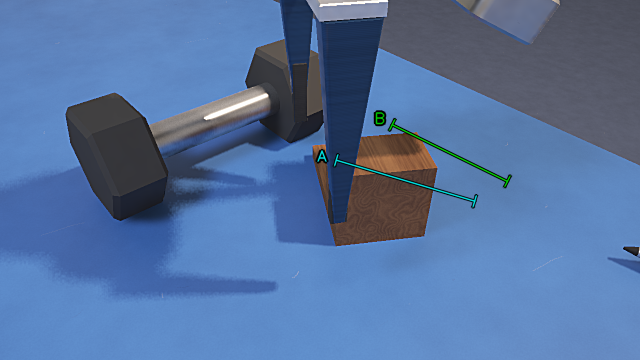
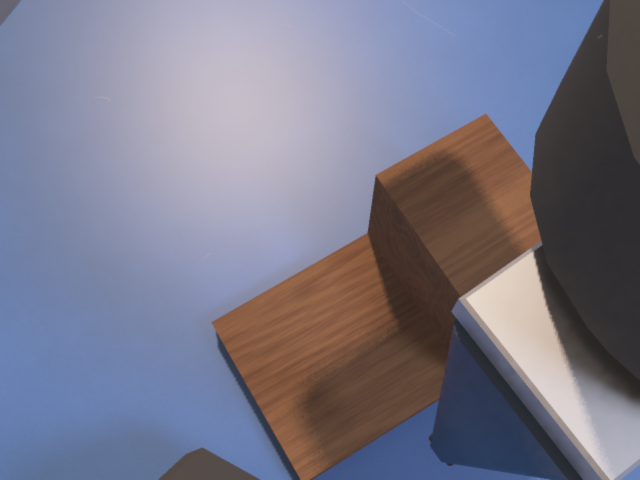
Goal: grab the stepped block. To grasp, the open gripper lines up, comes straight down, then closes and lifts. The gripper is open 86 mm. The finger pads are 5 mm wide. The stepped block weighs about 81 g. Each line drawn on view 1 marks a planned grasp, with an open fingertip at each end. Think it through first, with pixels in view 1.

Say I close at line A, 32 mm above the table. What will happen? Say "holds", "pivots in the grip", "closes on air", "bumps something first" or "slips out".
Open fingertips: (336, 160) and (474, 201)
Way in: clear.
The fingers overlap it by 20 mm from their tips.
They meet a corner or a slope.
That's too steep for friction to hold.
Answer: slips out
